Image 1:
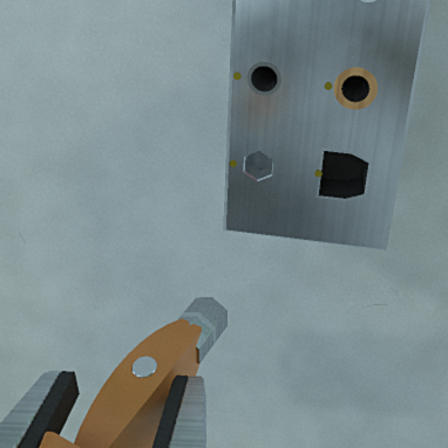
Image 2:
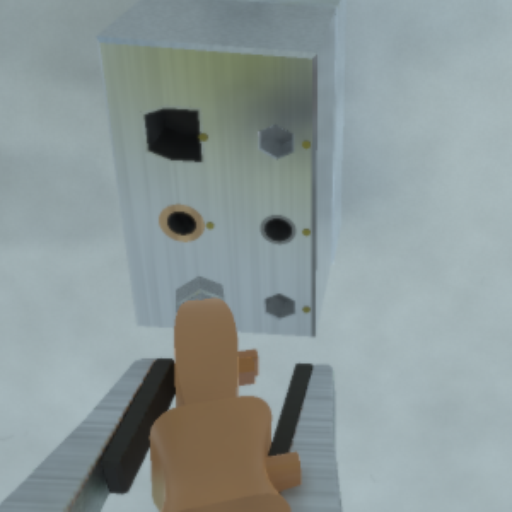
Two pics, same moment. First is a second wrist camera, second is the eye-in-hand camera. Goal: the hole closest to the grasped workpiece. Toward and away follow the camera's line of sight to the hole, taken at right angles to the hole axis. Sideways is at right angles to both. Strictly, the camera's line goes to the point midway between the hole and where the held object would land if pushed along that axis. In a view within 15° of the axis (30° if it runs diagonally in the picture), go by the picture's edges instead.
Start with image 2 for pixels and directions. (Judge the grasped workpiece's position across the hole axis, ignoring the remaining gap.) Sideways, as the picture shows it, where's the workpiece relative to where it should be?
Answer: Too far left
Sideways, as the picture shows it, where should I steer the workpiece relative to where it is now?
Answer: Further right
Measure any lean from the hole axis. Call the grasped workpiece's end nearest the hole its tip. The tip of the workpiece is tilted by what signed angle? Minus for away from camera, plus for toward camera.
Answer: -17°
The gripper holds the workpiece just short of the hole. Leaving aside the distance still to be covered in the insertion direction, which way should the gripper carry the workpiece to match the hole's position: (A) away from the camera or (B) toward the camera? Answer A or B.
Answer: A
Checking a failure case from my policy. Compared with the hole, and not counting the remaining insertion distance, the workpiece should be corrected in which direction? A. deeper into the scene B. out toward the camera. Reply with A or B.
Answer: A
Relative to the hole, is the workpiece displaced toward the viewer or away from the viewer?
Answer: Toward the viewer
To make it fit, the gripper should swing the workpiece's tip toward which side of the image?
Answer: Right
